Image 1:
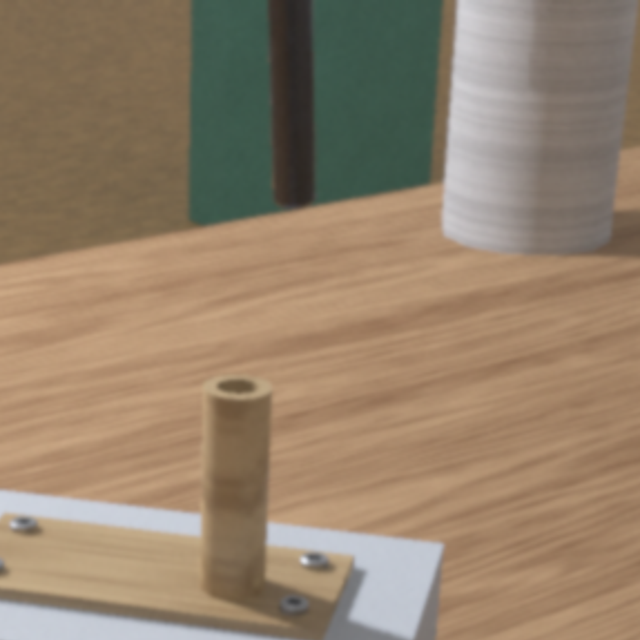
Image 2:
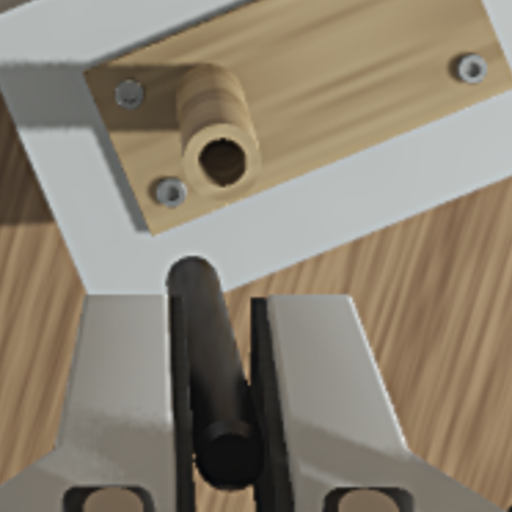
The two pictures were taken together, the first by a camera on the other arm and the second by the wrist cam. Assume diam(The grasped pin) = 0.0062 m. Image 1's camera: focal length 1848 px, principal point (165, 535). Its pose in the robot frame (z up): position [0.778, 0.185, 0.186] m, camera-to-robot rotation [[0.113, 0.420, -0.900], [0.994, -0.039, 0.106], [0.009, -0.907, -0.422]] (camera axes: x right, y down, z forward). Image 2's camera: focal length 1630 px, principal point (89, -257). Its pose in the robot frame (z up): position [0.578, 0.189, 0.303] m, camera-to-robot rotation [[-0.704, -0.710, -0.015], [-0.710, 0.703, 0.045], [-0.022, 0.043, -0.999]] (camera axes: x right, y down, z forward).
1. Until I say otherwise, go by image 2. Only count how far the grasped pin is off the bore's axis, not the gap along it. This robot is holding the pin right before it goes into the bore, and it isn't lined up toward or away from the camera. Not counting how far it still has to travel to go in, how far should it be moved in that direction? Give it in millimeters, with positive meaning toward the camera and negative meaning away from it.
+4.7 mm

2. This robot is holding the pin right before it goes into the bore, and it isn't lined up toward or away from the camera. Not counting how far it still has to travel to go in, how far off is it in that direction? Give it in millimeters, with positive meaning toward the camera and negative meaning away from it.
-4.7 mm

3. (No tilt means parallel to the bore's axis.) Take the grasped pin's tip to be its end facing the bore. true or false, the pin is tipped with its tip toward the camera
false

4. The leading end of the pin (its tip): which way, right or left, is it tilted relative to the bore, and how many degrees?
Left, 2°

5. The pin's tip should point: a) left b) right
b

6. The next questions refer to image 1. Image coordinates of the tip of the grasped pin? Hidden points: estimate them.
(294, 204)

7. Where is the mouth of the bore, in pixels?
(237, 386)

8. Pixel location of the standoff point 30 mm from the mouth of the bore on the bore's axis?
(243, 187)

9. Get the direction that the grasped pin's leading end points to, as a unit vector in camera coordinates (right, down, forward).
[0.05, 0.89, 0.45]

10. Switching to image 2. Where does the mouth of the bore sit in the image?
(222, 162)

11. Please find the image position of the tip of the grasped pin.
(192, 280)

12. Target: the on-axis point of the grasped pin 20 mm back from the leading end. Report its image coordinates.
(204, 340)

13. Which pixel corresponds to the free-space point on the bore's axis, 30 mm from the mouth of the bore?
(238, 242)

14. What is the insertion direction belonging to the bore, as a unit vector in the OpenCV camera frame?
[0.02, -0.04, 1.00]

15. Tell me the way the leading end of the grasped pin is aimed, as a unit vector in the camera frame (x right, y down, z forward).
[0.00, 0.02, 1.00]

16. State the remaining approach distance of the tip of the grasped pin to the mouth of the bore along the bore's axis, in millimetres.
27.2 mm

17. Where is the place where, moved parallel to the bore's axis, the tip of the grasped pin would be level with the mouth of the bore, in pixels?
(183, 203)

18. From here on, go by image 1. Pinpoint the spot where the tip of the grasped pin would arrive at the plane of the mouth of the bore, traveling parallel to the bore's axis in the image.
(287, 384)

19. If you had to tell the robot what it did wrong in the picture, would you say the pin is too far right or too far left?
I'd say it's too far right.

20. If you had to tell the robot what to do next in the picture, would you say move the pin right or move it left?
I'd say move it left.

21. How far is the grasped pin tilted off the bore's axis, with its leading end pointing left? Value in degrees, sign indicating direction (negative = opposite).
-3

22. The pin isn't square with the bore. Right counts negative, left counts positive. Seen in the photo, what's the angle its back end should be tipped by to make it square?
-3°
